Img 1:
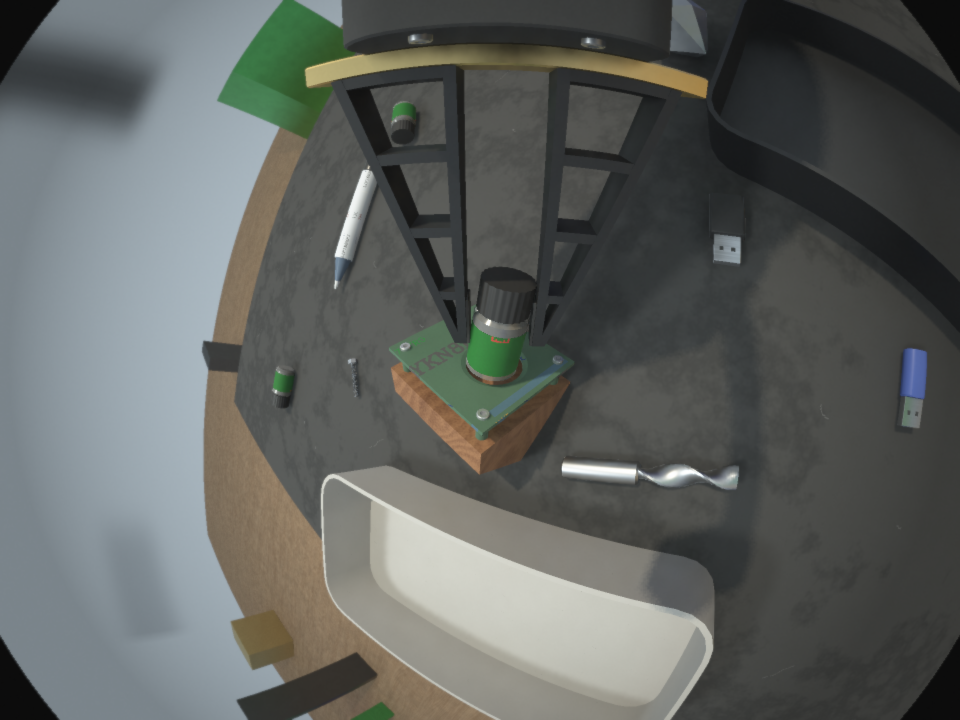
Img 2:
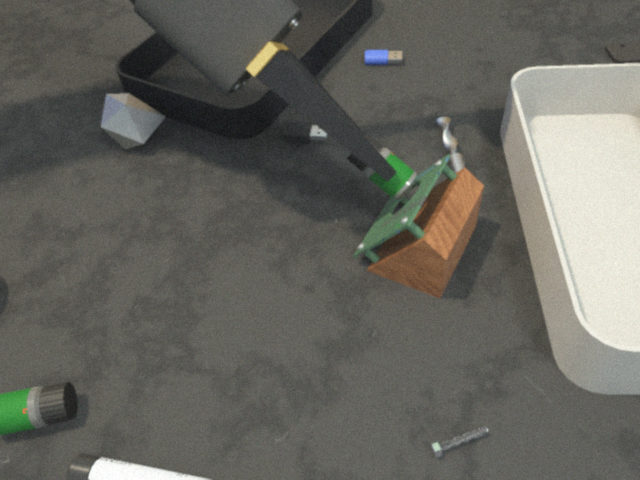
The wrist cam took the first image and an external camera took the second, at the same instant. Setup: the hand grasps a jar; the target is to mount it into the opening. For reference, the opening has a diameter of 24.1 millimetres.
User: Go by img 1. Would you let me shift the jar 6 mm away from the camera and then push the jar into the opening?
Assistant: Not yet. Tilt the jar's tail end 6 deg left and 3 deg towards the camera, pivoting on its leading end. Then make that move, and slide it straight in.
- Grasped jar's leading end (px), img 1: (490, 367)
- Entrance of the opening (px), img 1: (494, 362)
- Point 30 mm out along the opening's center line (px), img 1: (499, 301)
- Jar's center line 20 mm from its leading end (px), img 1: (499, 326)
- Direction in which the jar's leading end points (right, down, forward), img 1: [-0.14, 0.76, 0.63]
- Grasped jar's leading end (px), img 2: (407, 188)
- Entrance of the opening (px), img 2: (403, 198)
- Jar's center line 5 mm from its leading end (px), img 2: (401, 183)
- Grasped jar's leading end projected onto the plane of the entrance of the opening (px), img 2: (411, 191)
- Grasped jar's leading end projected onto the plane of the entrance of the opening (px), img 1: (490, 372)
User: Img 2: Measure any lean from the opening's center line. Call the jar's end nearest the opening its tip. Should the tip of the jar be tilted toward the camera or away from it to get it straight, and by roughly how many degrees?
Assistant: Away from the camera, 6°
